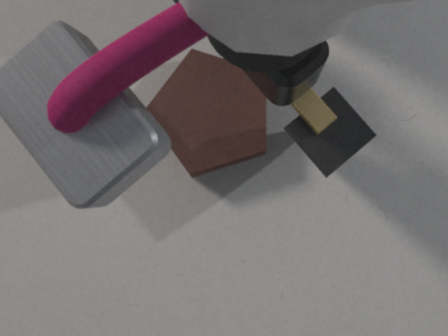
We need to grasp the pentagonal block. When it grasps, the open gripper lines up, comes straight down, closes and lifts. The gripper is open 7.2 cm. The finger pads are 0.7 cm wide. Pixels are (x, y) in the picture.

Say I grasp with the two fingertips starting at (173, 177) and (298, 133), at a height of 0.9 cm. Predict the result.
It's held firmly, and lifts cleanly.
